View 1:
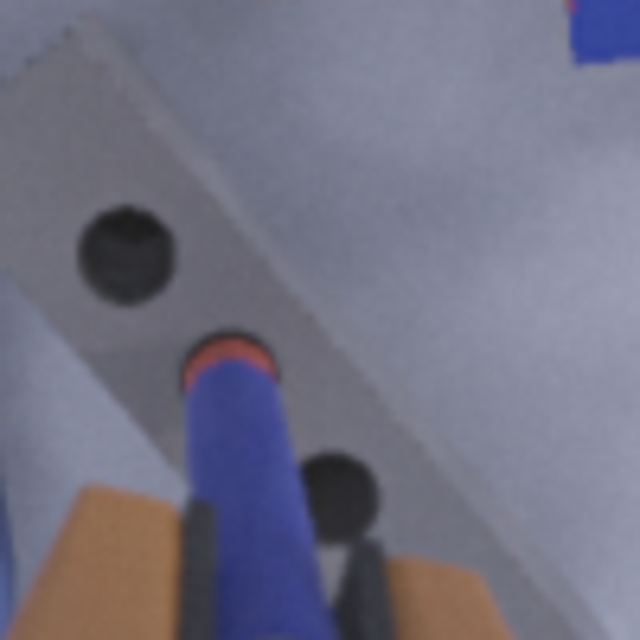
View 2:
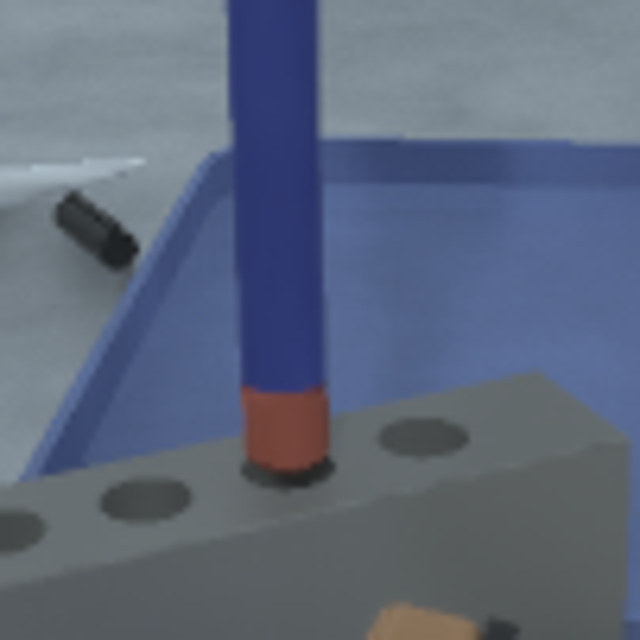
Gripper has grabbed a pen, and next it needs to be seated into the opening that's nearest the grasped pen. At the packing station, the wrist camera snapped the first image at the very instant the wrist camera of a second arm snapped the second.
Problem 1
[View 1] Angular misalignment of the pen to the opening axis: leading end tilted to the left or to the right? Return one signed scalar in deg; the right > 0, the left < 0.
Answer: 0
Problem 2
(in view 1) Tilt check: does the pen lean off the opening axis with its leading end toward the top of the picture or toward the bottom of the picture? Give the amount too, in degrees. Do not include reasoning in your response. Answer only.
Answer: 0°
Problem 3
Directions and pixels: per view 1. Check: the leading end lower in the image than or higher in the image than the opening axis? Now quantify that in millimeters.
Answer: 0 mm
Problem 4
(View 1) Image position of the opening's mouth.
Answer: (229, 379)
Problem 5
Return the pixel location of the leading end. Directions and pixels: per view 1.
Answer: (230, 382)
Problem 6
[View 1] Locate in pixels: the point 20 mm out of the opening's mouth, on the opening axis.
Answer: (236, 431)
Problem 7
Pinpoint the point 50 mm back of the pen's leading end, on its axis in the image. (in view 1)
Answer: (250, 541)
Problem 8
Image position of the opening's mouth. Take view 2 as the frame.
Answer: (288, 467)
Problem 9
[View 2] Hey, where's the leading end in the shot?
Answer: (287, 457)
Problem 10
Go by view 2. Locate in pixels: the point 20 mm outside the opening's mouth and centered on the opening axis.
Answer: (280, 292)
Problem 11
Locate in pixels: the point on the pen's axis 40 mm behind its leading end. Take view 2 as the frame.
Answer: (274, 91)
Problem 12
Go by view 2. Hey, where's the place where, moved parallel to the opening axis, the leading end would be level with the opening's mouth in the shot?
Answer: (288, 467)
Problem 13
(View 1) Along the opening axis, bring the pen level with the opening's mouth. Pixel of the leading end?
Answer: (229, 379)
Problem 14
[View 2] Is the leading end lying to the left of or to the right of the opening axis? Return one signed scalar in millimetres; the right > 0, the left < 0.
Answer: 0
